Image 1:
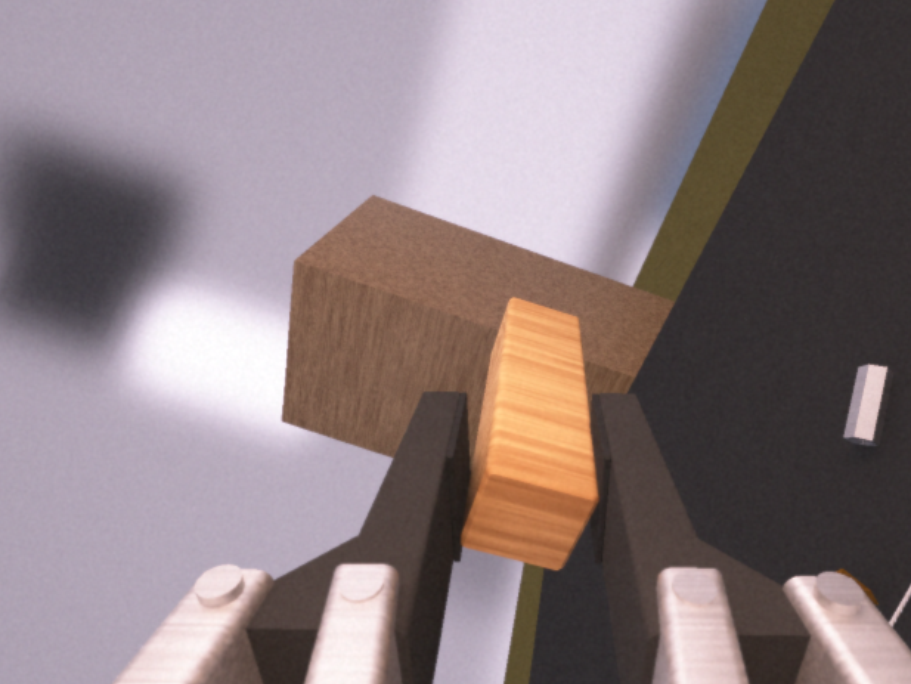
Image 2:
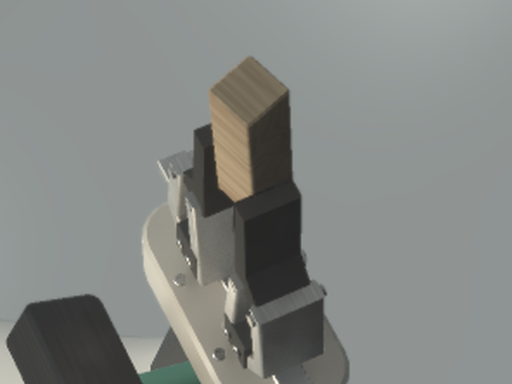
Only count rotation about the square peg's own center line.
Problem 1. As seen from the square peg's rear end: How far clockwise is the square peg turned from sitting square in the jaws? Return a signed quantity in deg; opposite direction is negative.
17.7
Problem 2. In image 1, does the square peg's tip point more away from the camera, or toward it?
Away
